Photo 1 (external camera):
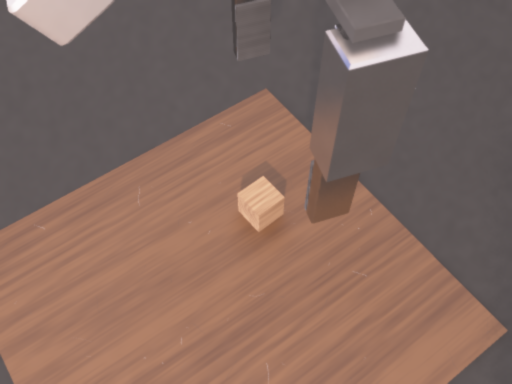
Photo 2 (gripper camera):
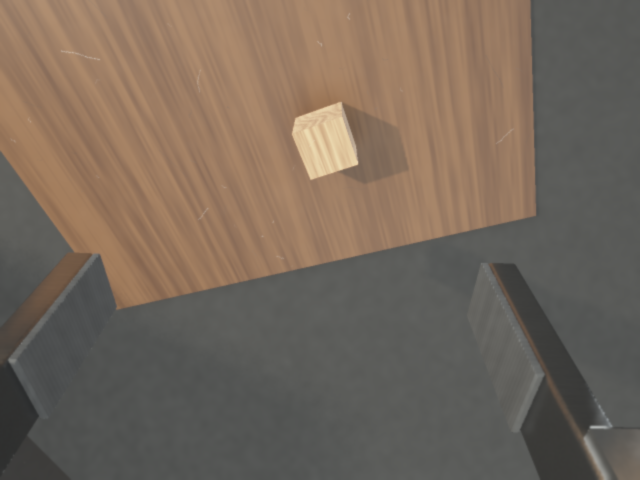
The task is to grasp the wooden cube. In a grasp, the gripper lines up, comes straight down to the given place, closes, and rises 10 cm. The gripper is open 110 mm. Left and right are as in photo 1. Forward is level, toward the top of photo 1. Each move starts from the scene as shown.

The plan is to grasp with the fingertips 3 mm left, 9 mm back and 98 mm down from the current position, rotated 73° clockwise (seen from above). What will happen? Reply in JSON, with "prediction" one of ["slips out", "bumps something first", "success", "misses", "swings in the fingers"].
{"prediction": "success"}

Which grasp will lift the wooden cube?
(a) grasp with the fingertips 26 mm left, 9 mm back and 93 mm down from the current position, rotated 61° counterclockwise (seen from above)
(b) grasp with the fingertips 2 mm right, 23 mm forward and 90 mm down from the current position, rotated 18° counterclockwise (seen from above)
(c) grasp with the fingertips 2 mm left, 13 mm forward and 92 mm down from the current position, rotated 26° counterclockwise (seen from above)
(c)

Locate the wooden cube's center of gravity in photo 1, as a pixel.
[260, 204]

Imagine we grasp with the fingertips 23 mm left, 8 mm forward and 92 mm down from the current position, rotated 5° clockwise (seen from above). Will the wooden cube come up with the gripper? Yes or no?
Yes

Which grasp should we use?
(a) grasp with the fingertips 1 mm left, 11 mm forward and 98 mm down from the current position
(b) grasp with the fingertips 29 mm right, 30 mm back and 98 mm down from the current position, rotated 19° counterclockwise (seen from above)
(a)

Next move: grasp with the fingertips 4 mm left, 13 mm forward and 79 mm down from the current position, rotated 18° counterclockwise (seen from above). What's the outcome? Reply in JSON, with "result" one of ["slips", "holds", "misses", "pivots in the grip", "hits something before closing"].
{"result": "misses"}

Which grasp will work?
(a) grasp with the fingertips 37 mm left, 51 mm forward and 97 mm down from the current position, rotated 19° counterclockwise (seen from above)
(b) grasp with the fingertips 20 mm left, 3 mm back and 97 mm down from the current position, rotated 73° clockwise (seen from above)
(b)

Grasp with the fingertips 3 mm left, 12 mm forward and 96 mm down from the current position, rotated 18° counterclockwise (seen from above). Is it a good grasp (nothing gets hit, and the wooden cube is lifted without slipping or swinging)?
Yes.
